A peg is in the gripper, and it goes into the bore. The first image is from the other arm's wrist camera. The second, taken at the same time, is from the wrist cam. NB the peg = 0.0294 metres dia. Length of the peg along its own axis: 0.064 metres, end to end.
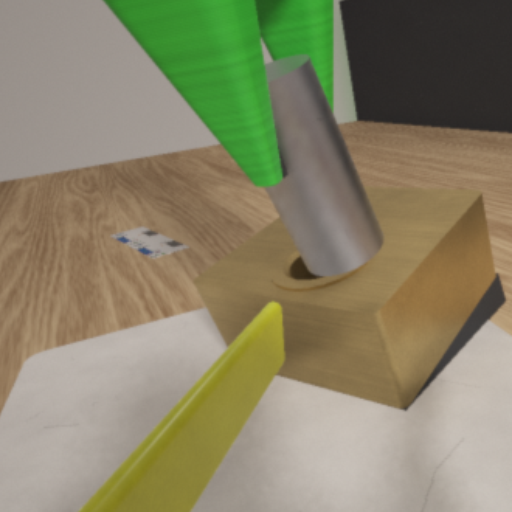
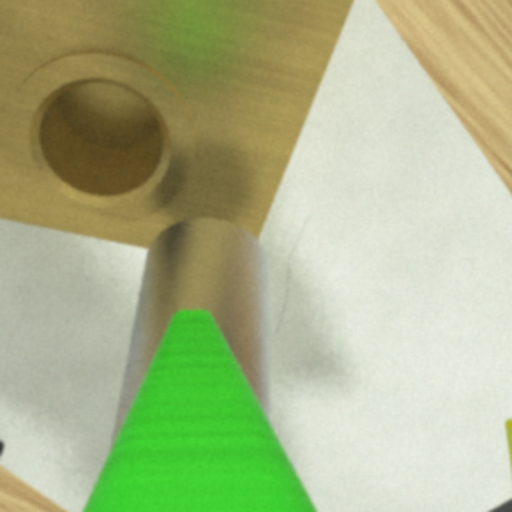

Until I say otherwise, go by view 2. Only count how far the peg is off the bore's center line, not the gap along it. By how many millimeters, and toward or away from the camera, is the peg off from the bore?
20.4 mm away from the camera.
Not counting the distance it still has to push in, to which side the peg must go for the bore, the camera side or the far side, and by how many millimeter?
To the camera side, 20.4 mm.
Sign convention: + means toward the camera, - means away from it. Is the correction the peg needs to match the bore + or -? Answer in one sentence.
The correction is +.
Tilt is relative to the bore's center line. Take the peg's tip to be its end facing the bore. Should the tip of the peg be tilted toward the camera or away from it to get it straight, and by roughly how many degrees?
Away from the camera, 5°
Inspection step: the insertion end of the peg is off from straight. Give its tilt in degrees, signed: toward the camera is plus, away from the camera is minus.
5°
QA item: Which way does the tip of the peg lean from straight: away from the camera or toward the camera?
The tip leans 5° toward the camera.
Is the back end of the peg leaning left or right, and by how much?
Left, 4°
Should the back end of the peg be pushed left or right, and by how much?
Right, 4°
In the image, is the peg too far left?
No
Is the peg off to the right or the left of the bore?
It's off to the right.
